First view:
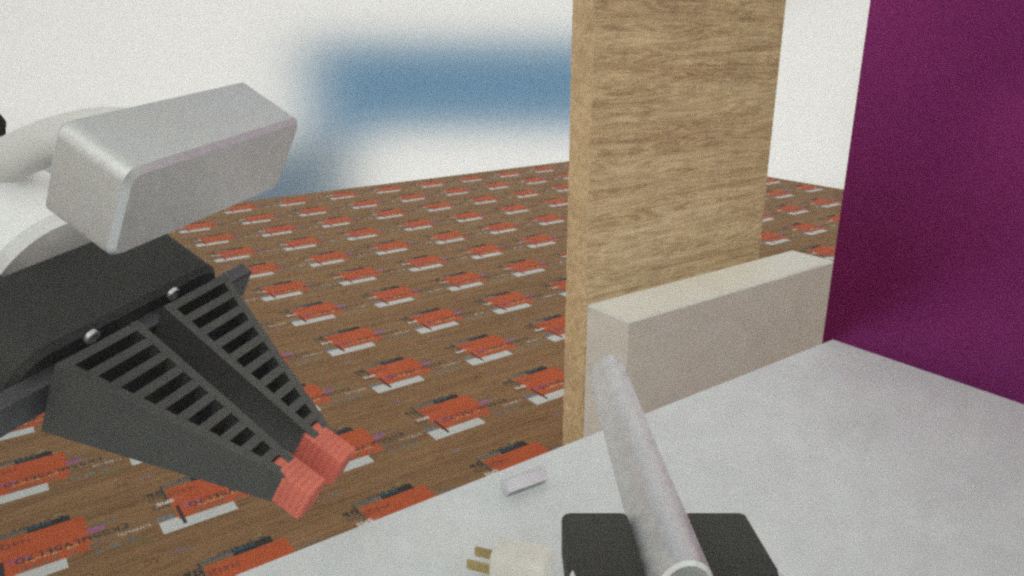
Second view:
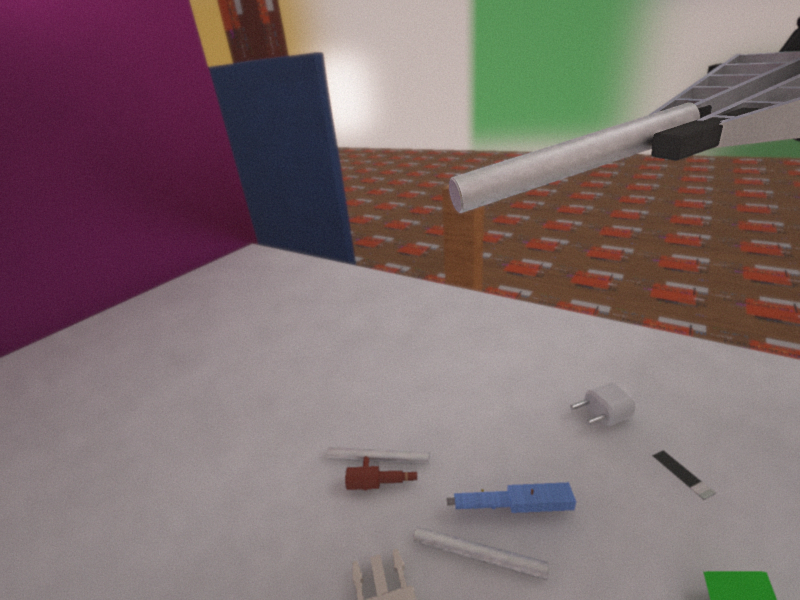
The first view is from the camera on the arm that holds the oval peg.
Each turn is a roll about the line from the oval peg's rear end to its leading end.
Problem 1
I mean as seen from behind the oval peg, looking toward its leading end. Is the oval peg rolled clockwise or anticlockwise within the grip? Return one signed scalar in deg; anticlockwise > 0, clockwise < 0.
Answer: -18

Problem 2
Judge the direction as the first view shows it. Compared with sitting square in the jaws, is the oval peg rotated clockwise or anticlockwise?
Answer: Clockwise

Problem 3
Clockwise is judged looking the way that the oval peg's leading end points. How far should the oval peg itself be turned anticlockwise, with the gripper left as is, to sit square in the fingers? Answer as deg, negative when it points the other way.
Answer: 18
